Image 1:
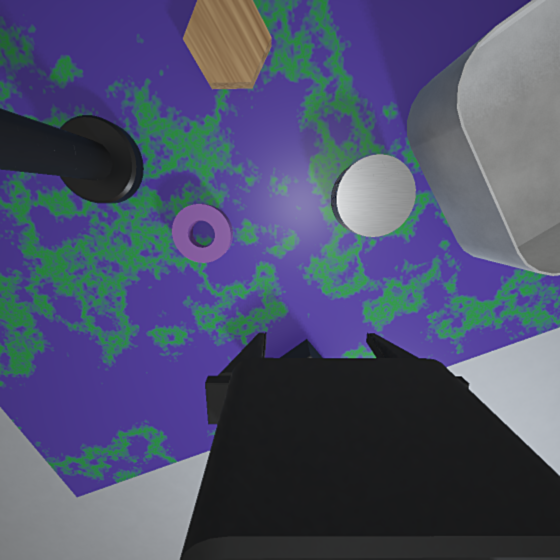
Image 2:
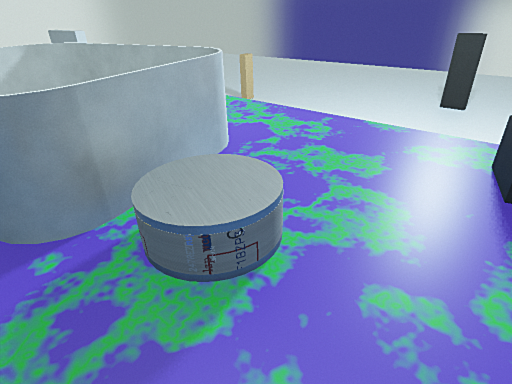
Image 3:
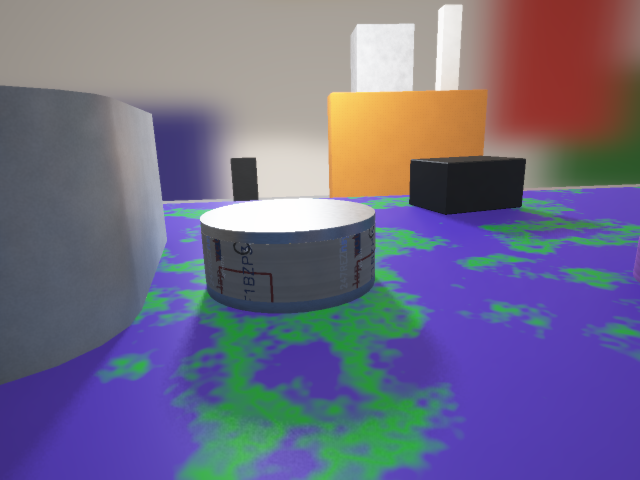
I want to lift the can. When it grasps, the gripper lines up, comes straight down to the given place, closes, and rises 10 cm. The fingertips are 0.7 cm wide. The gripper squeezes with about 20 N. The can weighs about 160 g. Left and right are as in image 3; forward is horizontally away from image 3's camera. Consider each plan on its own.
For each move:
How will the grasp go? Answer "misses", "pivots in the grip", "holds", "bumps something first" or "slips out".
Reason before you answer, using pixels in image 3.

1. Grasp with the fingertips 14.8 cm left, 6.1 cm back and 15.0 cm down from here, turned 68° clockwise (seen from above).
Open fingertips: (216, 211) and (187, 239)
Their height above the table: 3.1 cm
Way in: clear.
The fingers overlap it by 0.4 cm from their tips.
They meet a corner or a slope.
That's too steep for friction to hold.
Answer: slips out

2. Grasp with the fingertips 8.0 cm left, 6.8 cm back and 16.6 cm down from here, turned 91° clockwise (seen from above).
Open fingertips: (321, 277) and (361, 240)
Their height above the table: 1.5 cm
Way in: a finger hits the can at (355, 204).
Answer: bumps something first
